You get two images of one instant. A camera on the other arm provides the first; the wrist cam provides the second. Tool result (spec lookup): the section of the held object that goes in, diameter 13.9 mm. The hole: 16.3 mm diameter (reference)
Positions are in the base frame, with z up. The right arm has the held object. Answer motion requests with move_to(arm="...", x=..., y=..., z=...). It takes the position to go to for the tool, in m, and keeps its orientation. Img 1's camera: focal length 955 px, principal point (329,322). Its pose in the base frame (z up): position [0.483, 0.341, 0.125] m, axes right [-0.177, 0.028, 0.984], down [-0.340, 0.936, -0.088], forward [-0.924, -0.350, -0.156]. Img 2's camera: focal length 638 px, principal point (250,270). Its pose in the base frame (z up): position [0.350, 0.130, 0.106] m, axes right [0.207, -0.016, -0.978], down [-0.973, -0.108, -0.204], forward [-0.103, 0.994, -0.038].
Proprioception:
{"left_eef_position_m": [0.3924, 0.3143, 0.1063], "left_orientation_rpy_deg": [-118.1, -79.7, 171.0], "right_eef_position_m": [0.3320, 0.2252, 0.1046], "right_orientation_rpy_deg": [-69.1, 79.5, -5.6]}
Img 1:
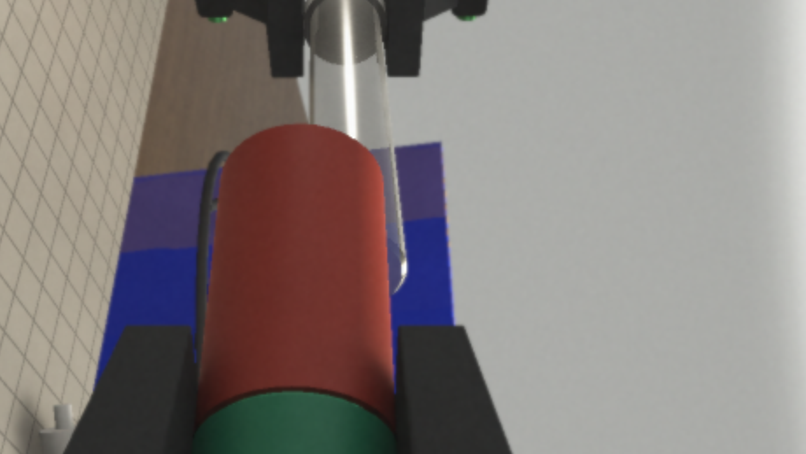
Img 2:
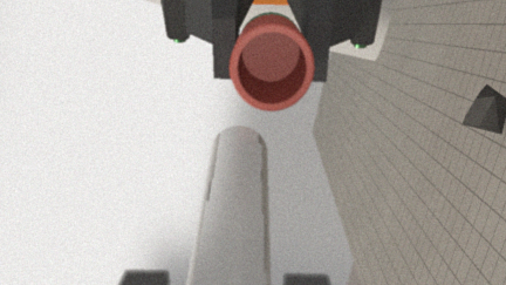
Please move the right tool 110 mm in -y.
move_to(arm="right", x=0.3320, y=0.1152, z=0.1046)

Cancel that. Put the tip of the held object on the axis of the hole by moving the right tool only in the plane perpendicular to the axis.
move_to(arm="right", x=0.3512, y=0.2188, z=0.1008)
